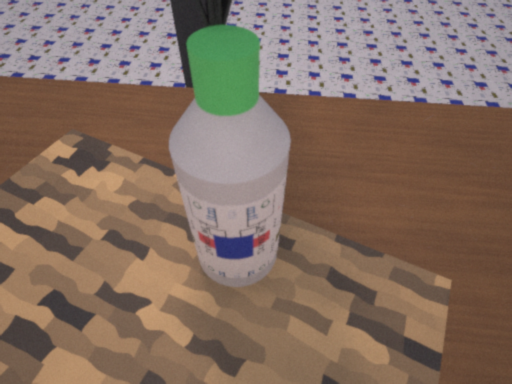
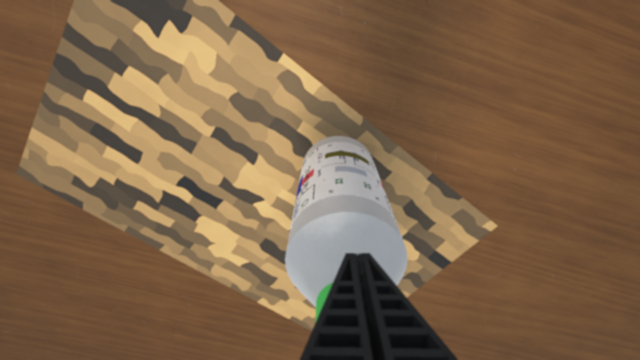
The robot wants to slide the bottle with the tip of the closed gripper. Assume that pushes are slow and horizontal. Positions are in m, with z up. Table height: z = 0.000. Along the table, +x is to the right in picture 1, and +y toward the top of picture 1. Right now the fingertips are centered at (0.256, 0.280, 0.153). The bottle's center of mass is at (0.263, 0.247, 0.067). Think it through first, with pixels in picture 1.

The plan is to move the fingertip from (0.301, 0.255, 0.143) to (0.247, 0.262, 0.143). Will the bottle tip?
Center of mass: (234, 195)
Path: (312, 74) to (192, 65)
The push is 0.143 m up, and the edge of the base is 0.030 m past the center of mass.
Tipping takes table friction over about 0.2, and most tables have more.
Answer: Yes.
